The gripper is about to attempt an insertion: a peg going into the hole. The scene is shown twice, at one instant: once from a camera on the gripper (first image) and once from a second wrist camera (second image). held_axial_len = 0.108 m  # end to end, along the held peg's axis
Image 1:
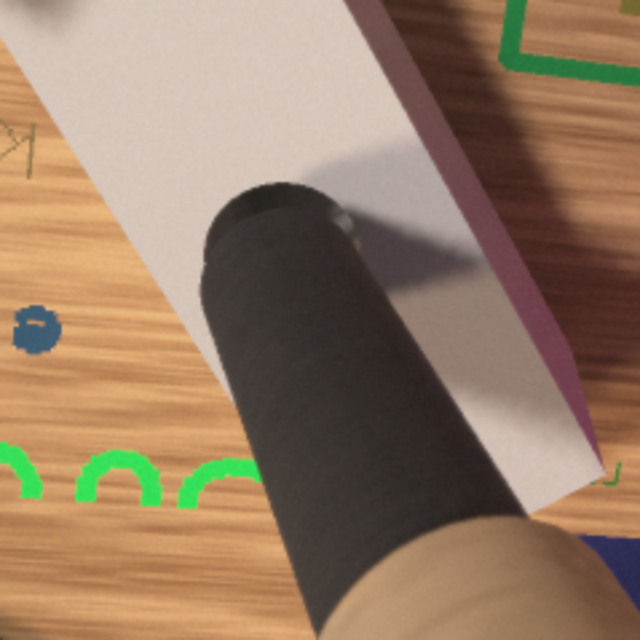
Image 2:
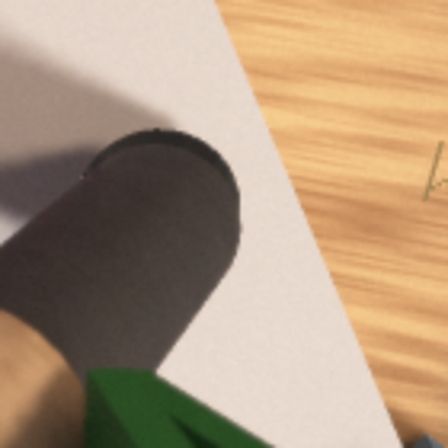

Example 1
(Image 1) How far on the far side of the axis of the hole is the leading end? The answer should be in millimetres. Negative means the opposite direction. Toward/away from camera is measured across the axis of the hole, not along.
0
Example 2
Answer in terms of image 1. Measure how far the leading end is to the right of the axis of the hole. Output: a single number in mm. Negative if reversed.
0
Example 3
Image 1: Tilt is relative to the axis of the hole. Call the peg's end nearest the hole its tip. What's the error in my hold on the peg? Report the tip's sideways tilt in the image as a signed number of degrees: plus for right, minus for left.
-13.7°
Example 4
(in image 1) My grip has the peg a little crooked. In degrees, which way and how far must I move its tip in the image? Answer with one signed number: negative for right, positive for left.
-13.7°
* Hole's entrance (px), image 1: [282, 255]
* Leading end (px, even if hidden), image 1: [278, 277]
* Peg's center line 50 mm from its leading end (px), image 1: [372, 468]
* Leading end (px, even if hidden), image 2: [159, 223]
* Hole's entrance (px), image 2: [156, 208]
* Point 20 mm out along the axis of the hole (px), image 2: [163, 250]
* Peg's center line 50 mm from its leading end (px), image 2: [49, 339]
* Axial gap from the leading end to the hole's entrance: 7 mm
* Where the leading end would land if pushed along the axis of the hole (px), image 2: [156, 208]
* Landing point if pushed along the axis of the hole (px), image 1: [282, 255]
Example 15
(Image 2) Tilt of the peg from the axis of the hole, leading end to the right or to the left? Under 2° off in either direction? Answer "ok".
Right
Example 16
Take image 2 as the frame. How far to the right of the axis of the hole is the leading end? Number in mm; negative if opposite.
0
